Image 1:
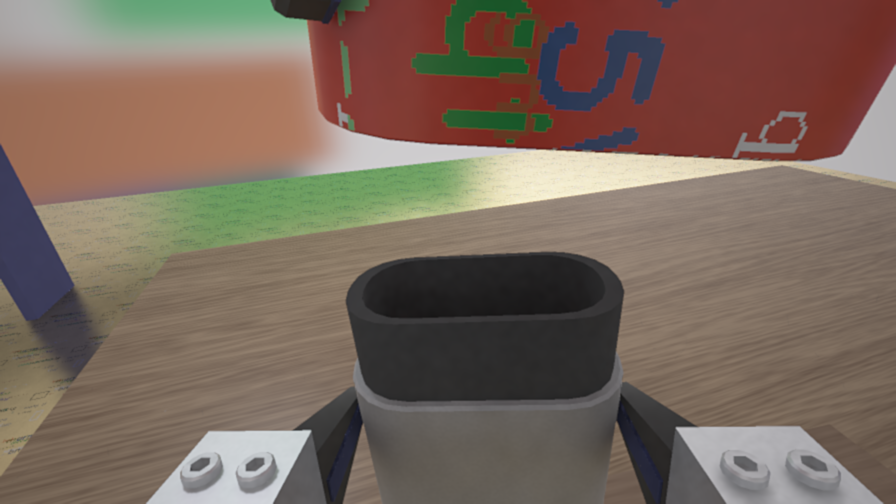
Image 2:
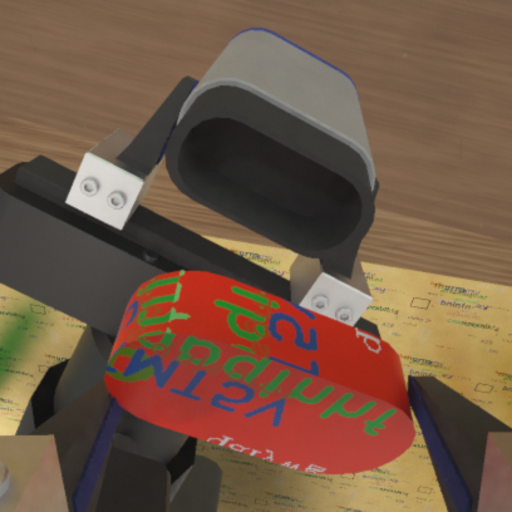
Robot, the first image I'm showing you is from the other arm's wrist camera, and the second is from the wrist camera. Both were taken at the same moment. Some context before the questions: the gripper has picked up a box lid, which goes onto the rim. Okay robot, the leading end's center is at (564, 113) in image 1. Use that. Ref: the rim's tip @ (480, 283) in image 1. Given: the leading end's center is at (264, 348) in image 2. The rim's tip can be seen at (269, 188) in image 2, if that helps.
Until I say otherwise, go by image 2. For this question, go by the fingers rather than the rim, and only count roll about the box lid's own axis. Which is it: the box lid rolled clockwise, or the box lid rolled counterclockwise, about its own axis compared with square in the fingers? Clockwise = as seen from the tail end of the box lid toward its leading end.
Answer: clockwise
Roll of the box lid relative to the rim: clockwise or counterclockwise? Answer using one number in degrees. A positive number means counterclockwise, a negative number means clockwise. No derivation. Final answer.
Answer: 0.8
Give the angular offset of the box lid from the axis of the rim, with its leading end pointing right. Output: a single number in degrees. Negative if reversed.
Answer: -4.0
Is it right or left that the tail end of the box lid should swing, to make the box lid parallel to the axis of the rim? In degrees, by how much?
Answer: left, 4.0 degrees
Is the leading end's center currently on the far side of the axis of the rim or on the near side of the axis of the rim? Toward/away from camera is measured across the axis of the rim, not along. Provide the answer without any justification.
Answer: far side
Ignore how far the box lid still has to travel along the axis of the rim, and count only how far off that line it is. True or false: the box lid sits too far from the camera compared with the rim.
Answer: True
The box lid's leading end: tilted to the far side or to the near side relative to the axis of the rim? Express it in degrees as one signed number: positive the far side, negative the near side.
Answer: -8.4
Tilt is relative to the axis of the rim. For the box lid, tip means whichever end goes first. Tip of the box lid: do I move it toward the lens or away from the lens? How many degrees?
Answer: Away from the lens, 8.4°
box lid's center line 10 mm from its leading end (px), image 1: (583, 13)
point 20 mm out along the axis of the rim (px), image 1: (475, 179)
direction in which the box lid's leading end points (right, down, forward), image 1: [-0.04, 0.85, 0.53]
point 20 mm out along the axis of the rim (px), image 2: (260, 234)
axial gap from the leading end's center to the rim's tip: 31.5 mm
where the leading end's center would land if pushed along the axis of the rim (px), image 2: (276, 256)
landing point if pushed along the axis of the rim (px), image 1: (553, 333)
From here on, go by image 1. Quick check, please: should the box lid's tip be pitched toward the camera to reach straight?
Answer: Yes
